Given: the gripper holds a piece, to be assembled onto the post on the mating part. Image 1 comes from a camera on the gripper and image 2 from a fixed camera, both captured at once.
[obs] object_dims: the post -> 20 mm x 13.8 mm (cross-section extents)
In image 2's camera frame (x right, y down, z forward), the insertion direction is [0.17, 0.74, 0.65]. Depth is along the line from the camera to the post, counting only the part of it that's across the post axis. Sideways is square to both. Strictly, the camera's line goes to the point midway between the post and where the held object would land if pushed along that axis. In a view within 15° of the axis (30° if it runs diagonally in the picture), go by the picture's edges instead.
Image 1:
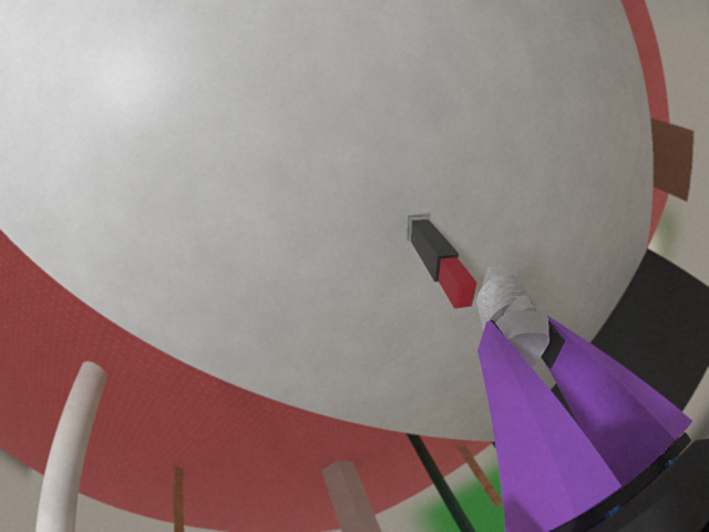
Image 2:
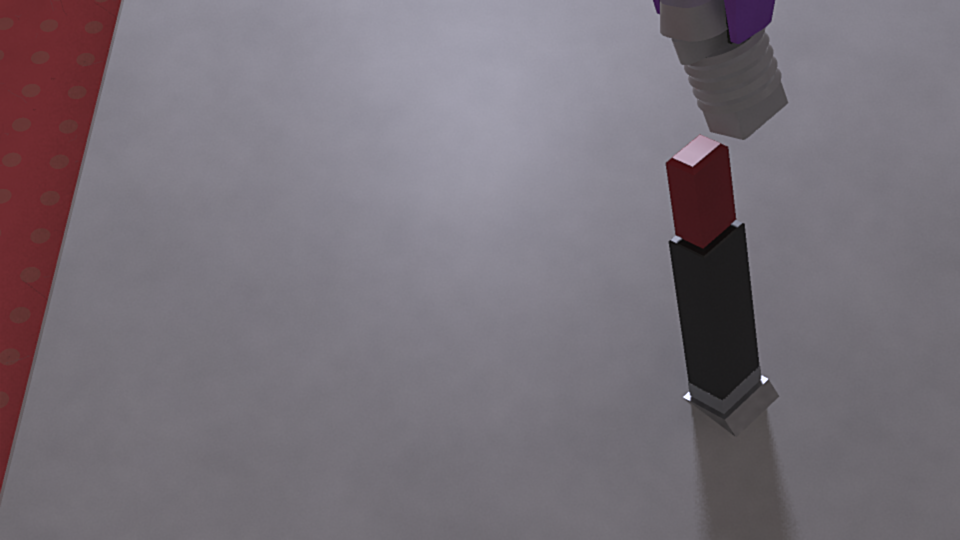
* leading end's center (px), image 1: (496, 284)
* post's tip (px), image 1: (466, 297)
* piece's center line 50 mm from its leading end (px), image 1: (518, 344)
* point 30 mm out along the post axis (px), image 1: (485, 326)
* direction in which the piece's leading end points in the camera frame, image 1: [0.18, -0.51, 0.84]
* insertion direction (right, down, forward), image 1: [-0.04, -0.46, 0.89]
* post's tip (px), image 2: (696, 150)
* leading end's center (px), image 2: (749, 117)
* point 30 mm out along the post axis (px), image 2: (688, 85)
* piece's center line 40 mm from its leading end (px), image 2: (716, 25)
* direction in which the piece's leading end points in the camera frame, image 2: [0.37, 0.78, 0.51]
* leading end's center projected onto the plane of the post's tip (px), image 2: (751, 140)
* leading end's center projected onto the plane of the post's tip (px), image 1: (488, 275)
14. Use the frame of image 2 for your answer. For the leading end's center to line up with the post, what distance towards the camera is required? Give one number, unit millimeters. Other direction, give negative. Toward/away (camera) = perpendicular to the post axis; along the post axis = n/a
2.1
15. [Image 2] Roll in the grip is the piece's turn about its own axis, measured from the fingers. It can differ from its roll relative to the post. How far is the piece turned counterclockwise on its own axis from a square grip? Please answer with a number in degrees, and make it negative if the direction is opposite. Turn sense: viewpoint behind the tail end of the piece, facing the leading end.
0
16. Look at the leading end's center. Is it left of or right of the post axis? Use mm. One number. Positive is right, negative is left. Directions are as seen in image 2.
20.5
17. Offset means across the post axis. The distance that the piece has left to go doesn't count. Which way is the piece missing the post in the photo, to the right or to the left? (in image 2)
It's missing it to the right.
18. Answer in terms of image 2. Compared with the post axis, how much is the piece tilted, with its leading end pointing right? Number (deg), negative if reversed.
12
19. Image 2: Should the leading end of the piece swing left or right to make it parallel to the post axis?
left
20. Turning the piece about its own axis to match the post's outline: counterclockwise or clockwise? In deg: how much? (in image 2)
counterclockwise, 3 degrees
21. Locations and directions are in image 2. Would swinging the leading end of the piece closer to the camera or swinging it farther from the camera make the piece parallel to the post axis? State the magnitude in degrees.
farther, 7 degrees
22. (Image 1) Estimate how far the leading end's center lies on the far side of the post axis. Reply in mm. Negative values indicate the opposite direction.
-2.8
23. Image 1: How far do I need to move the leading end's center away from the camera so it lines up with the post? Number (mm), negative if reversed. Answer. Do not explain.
2.8
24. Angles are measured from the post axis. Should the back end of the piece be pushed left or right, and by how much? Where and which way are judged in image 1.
Right, 12°
